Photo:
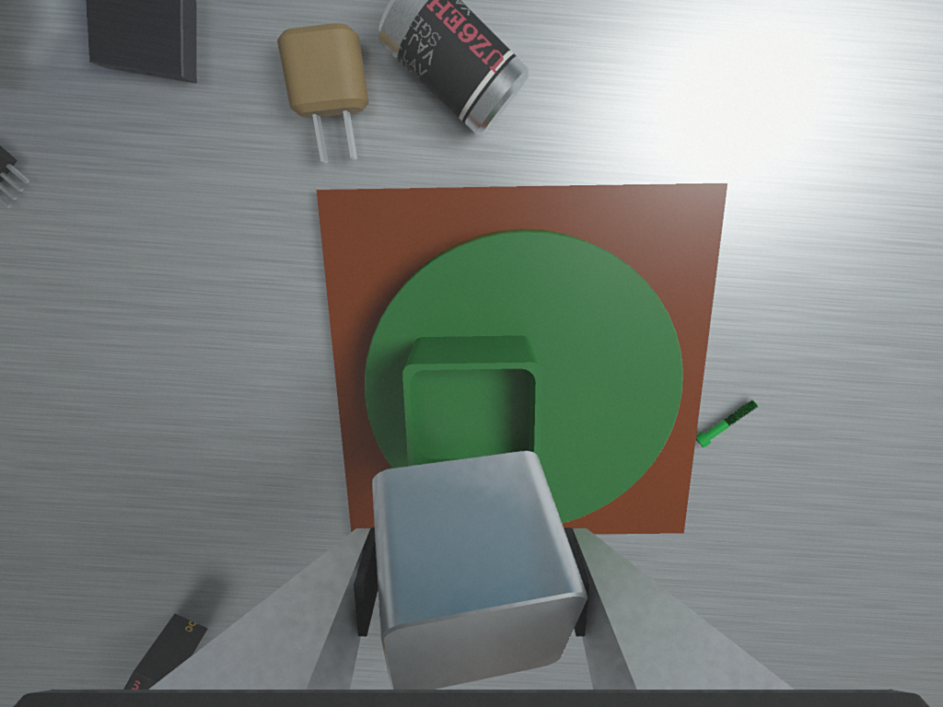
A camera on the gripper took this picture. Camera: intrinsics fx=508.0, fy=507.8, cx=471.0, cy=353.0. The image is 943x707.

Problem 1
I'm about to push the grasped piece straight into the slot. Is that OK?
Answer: No. Tilt the grasped piece's back end 11° to the left and 25° toward the viewer, pivoting on its leading end. Move the grasped piece 5 mm to the right and 4 mm toward the viewer. Then slide it straight in.
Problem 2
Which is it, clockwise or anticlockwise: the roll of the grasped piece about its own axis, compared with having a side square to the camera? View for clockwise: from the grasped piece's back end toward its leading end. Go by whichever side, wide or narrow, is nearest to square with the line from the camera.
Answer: Clockwise
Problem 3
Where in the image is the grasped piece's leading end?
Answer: [455, 505]
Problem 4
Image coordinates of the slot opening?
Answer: [473, 427]
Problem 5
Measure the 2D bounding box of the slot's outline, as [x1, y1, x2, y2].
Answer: [408, 368, 536, 482]
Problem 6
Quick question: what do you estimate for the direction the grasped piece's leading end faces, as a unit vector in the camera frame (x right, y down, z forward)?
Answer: [-0.19, -0.66, 0.73]
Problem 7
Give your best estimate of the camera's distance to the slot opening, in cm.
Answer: 19.7 cm
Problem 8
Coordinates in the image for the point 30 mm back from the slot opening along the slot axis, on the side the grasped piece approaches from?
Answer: [473, 467]
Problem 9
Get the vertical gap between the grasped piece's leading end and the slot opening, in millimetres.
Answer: 46
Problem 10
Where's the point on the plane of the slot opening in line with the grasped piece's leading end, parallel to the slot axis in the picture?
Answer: [459, 436]
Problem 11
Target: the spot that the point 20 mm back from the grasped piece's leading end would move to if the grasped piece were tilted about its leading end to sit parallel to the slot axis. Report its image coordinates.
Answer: [453, 549]
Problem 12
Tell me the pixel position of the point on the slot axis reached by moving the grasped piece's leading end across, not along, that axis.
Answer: [473, 494]
